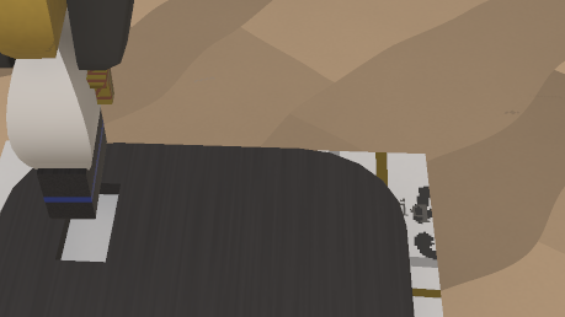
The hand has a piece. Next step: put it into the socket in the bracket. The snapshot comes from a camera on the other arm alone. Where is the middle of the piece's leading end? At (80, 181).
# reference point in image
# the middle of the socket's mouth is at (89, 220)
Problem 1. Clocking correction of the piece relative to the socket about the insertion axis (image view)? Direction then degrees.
CW 3 deg
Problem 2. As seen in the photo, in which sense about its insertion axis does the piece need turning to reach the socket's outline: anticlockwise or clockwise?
clockwise
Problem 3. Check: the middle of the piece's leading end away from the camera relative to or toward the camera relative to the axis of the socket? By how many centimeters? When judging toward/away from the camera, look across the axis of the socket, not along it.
0.30 cm toward
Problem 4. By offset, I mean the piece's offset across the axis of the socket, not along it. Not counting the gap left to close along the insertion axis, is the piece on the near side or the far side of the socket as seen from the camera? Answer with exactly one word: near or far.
near
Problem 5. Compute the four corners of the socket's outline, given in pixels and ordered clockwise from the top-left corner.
(74, 182), (120, 183), (105, 262), (55, 259)
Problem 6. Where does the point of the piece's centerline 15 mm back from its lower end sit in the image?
(59, 94)
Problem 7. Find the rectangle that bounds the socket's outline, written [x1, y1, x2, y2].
[55, 182, 120, 262]
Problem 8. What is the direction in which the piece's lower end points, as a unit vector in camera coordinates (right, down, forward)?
[0.04, 0.55, 0.83]
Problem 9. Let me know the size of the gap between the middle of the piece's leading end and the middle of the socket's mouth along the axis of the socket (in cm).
1.12
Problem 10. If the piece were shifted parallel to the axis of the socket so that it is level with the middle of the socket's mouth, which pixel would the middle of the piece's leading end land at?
(92, 234)
